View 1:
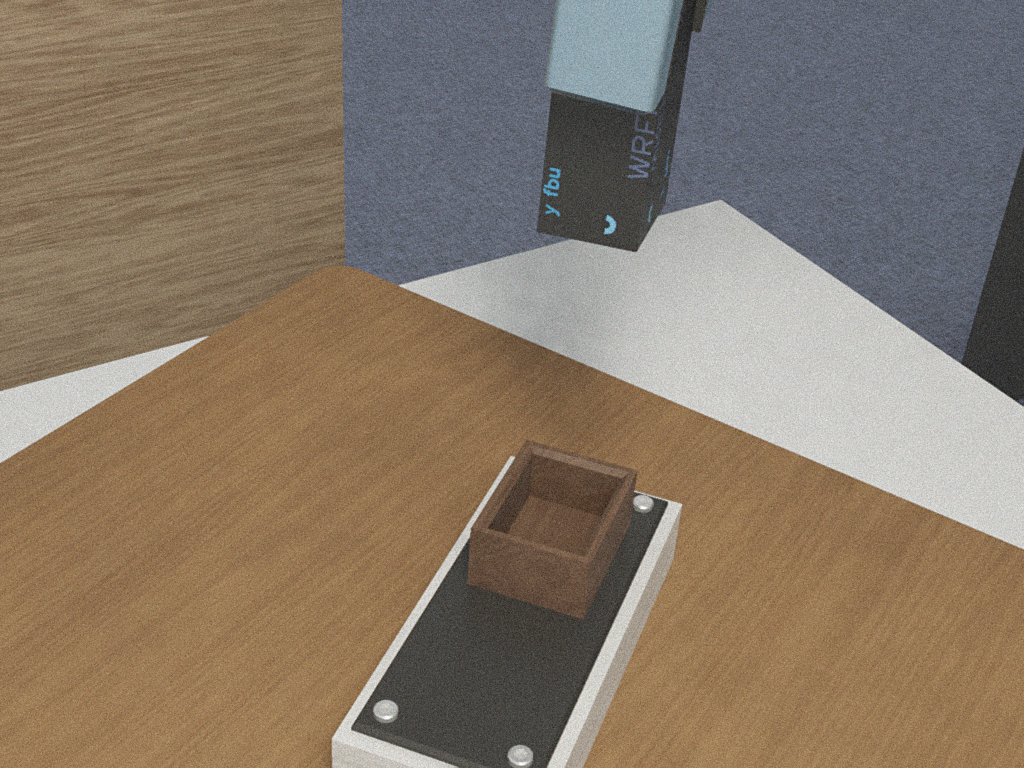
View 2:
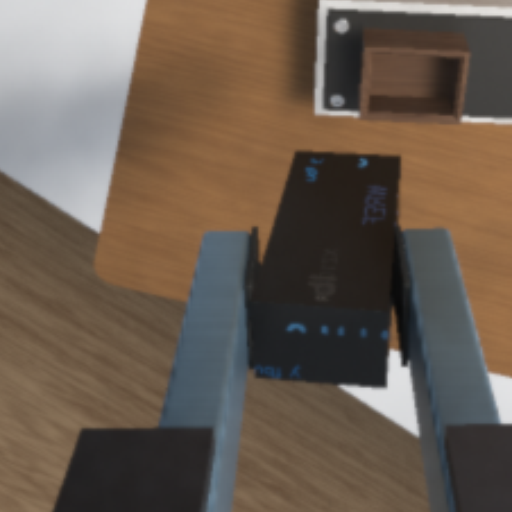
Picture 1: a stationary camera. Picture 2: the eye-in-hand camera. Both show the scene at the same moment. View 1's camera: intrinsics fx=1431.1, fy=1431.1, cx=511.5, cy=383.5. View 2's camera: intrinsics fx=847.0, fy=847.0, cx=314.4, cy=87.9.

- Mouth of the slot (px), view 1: (556, 498)
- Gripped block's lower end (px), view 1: (603, 217)
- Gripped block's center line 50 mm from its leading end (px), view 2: (327, 300)
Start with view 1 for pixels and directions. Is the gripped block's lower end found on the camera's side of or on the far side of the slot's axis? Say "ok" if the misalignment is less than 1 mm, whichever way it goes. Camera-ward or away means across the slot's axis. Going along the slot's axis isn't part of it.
Far side
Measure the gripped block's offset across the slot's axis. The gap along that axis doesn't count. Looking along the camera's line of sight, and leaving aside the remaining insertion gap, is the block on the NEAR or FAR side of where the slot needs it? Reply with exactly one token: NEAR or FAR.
FAR
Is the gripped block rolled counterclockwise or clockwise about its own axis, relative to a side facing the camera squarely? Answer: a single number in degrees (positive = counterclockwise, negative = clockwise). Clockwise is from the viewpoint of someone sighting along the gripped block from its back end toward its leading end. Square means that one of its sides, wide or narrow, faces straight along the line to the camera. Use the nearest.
-11
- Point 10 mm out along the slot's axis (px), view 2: (415, 99)
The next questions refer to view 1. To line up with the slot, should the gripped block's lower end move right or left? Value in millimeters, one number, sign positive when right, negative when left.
-4
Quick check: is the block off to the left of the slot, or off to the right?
It's off to the right.
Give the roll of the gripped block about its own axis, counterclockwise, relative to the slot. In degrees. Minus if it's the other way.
+3
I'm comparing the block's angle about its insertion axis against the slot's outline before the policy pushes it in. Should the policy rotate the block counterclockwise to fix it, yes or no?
No.
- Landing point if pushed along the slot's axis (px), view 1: (579, 440)
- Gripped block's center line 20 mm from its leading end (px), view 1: (614, 132)
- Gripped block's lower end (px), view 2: (347, 186)
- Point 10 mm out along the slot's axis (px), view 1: (559, 465)
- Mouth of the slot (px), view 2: (413, 86)
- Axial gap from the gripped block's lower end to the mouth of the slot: 63 mm
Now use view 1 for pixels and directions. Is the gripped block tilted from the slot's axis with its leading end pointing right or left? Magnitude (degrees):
Left, 1°
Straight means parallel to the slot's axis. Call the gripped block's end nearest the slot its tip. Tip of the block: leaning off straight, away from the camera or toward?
Toward
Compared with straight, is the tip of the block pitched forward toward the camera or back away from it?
The tip is pitched forward toward the camera.
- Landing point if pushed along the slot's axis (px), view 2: (347, 89)
